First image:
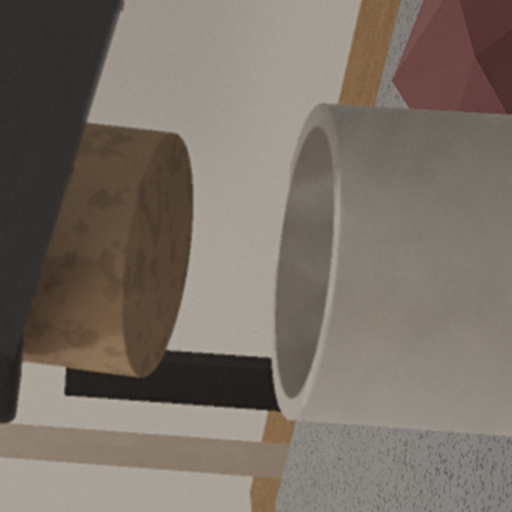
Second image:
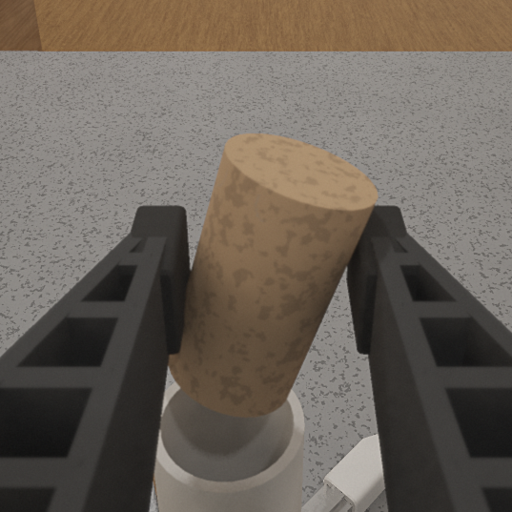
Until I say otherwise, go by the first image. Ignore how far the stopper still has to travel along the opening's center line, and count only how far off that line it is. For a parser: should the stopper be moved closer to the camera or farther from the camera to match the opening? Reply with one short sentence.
It should be moved closer to the camera.
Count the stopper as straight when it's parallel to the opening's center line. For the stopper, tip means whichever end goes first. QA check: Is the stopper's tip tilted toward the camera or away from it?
The tip is tilted 19° toward the camera.
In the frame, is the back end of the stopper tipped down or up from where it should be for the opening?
up
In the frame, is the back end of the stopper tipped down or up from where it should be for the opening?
up
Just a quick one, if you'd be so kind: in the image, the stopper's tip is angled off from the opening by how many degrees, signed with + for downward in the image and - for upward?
+3°
